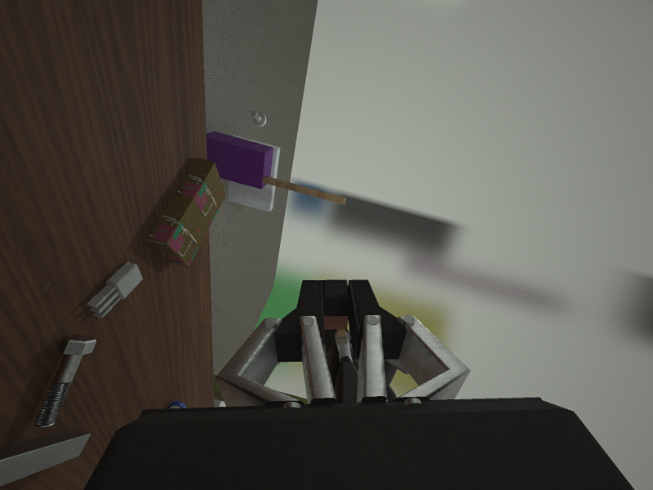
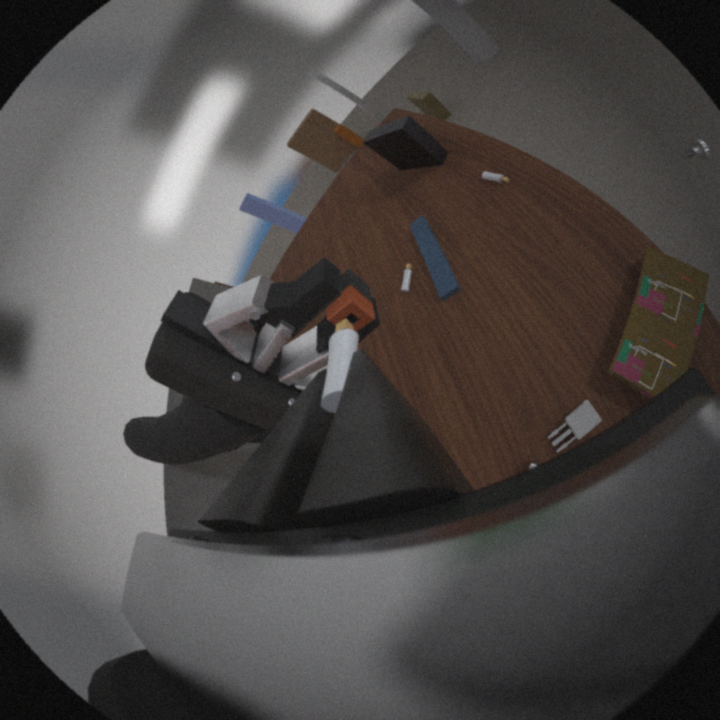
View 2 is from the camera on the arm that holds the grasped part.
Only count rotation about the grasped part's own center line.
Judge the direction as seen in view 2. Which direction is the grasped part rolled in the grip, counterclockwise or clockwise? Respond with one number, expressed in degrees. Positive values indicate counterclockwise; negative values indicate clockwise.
0.0
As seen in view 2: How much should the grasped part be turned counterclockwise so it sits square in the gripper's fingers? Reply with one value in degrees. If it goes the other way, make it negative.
0.0
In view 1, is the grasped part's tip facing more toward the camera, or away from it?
toward
